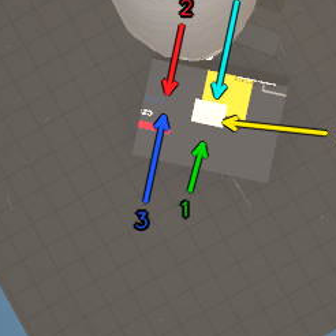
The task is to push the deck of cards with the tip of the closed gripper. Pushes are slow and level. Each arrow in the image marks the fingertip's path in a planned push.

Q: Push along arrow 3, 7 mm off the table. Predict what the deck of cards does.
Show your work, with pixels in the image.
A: The push goes from [145, 201] to [163, 116].
In the image, it goes mostly up.
The center of mass is at [209, 119].
The push's line passes left of the center of mass.
Pushing up, left of the center of mass, turns it clockwise.
Answer: It slides, and turns clockwise by about 30° (seen from above).
